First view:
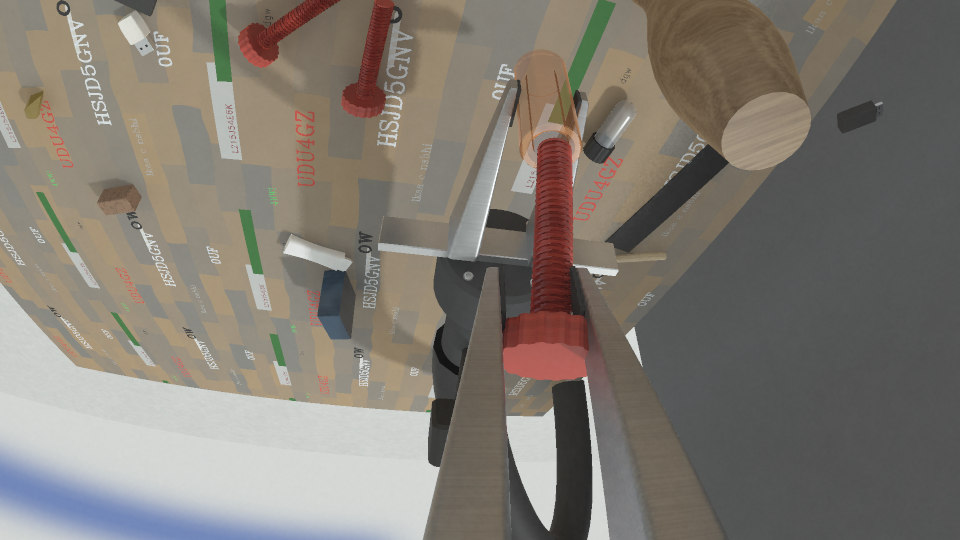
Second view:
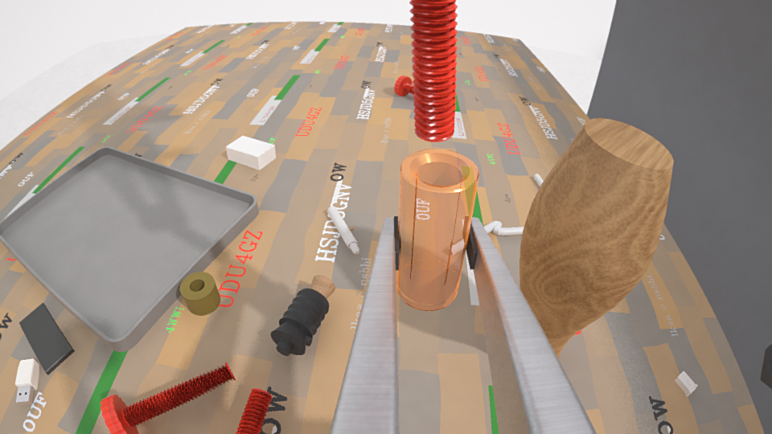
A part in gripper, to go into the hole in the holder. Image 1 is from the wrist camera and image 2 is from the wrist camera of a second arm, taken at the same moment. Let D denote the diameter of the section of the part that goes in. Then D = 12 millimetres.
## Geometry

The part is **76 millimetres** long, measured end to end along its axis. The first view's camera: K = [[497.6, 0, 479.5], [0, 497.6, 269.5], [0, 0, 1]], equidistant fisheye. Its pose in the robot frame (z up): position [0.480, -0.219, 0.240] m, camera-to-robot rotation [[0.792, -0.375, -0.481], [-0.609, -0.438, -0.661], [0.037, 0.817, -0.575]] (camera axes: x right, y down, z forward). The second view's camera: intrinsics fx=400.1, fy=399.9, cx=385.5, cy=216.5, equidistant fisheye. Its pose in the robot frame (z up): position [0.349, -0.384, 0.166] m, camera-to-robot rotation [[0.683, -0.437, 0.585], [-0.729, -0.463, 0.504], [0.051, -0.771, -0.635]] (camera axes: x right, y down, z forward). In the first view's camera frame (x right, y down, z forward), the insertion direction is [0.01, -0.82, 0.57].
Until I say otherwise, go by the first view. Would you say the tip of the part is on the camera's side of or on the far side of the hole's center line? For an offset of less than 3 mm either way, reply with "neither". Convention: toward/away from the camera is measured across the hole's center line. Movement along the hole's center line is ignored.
camera's side
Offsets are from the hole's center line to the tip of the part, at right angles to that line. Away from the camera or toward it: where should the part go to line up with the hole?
Away from it
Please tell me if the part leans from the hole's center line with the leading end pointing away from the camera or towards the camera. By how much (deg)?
3.7° towards
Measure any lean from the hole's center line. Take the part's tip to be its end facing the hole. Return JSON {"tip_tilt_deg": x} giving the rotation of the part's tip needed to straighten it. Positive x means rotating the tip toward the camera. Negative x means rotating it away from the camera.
{"tip_tilt_deg": -3.7}
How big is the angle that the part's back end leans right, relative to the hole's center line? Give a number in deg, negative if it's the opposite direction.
-5.8
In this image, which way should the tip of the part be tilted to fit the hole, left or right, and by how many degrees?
Left, 5.8 degrees
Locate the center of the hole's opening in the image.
[551, 148]
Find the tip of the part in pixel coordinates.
[554, 149]
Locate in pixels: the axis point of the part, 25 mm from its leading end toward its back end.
[554, 206]
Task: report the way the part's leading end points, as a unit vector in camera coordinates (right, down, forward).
[0.10, -0.86, 0.50]
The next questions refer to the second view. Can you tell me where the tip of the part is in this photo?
[434, 131]
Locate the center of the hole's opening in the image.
[439, 168]
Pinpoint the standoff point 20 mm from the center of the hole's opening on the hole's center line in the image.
[445, 105]
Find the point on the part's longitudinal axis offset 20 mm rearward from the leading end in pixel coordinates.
[434, 69]
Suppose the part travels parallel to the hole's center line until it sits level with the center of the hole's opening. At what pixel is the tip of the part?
[432, 155]
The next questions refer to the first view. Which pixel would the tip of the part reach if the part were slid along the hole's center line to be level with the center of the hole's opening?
[552, 133]
